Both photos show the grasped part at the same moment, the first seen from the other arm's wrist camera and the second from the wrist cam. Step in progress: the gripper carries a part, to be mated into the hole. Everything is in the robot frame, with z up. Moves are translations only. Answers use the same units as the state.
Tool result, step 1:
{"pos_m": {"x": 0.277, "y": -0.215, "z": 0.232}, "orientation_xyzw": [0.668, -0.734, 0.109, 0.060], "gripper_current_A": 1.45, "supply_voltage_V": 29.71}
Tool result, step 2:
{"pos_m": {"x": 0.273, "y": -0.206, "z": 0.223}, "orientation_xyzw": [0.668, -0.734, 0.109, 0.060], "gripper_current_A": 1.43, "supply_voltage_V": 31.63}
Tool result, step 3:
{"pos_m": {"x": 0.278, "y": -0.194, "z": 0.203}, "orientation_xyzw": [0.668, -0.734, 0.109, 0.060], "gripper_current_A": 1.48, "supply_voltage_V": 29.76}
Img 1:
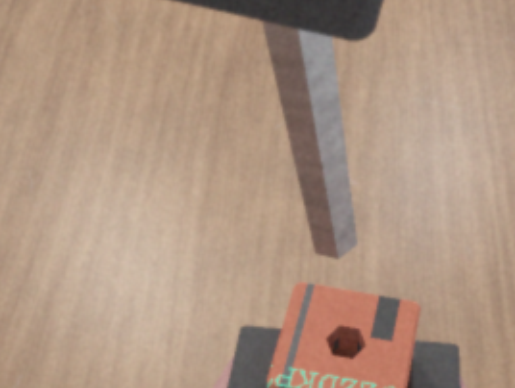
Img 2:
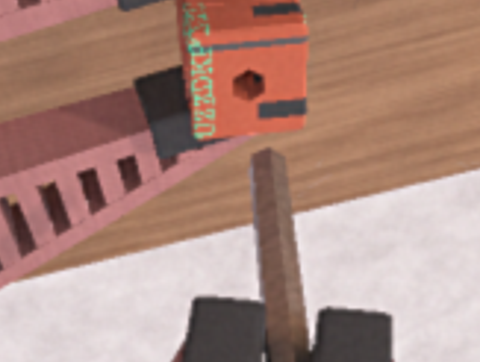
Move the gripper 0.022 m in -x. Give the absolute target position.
{"x": 0.256, "y": -0.194, "z": 0.203}
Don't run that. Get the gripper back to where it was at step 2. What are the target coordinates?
{"x": 0.273, "y": -0.206, "z": 0.223}
